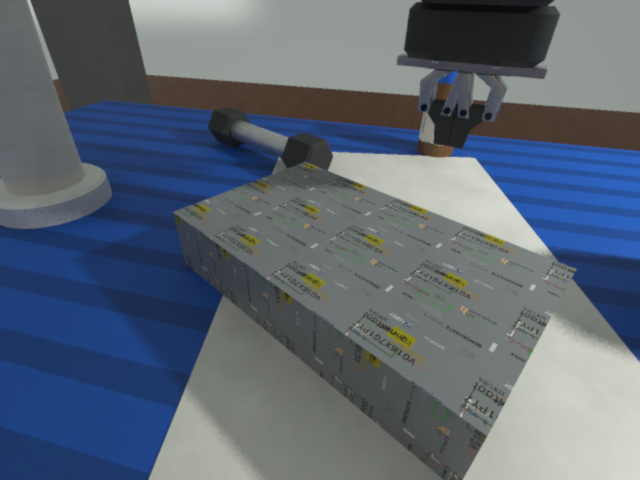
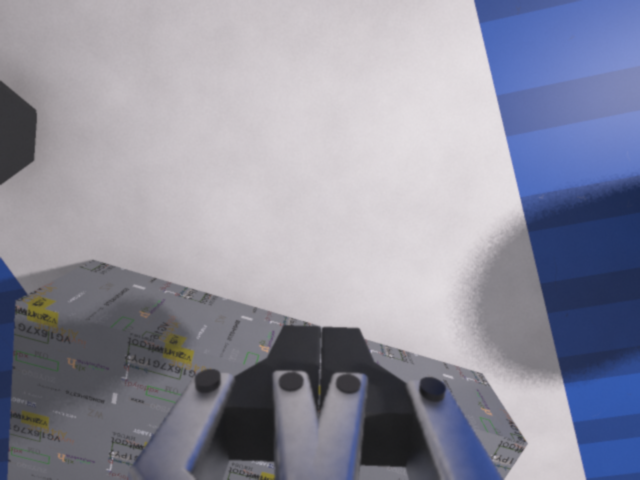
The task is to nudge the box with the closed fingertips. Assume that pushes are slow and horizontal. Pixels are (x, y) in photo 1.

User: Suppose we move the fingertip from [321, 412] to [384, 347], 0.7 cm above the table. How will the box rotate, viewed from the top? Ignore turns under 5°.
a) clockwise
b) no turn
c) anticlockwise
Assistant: c
